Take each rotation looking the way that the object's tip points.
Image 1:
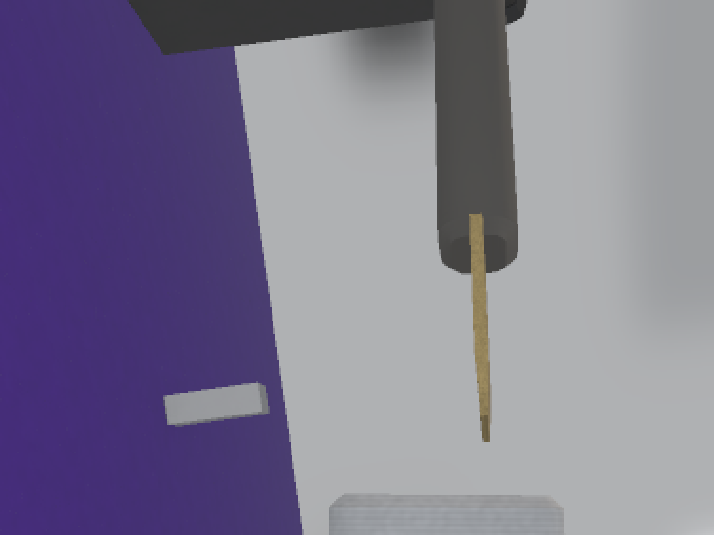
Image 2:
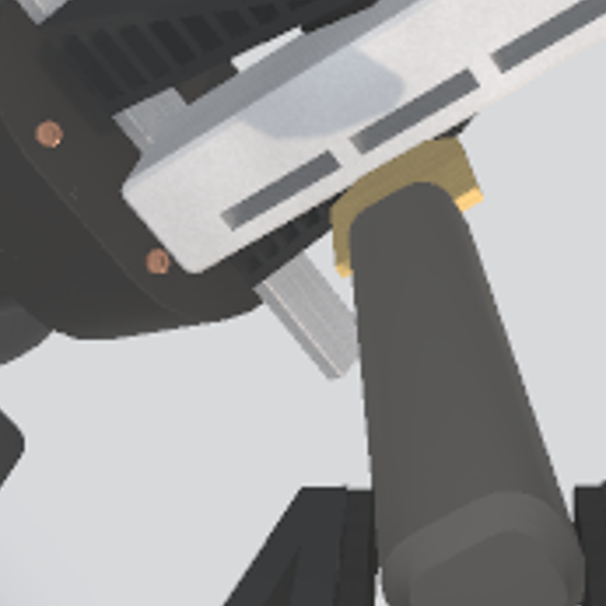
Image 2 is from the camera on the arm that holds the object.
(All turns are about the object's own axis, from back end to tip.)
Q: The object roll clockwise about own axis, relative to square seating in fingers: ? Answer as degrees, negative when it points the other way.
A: -27.3
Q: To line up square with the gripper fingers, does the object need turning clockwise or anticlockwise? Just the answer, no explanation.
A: clockwise
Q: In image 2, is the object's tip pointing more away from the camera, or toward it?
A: away
